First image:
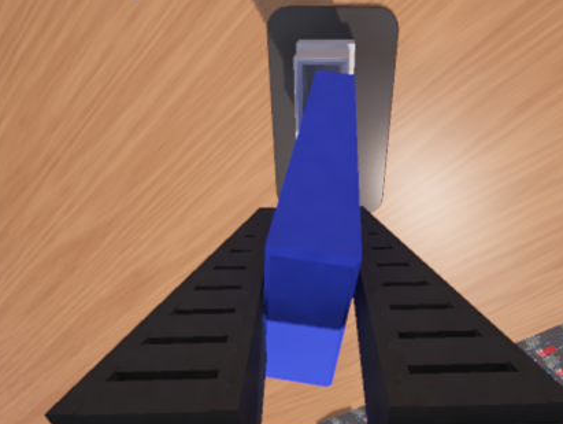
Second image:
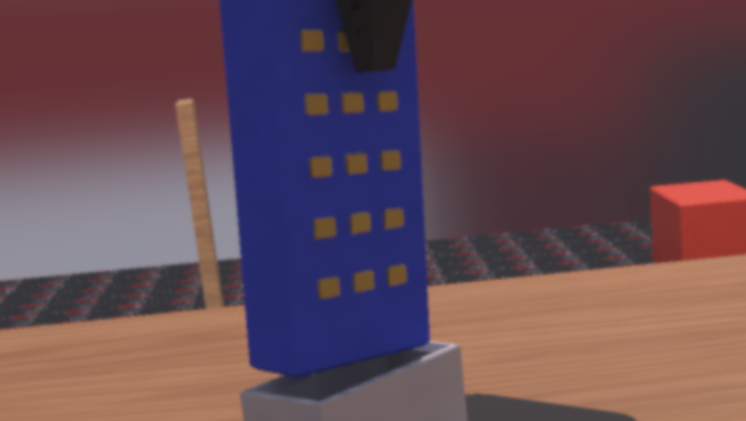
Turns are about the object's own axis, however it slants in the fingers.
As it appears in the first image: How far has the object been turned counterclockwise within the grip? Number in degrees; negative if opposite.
-6
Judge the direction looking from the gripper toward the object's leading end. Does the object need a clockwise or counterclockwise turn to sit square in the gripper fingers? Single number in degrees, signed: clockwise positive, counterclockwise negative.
-6
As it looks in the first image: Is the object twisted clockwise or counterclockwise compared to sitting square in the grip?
clockwise
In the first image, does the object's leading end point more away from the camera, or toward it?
away
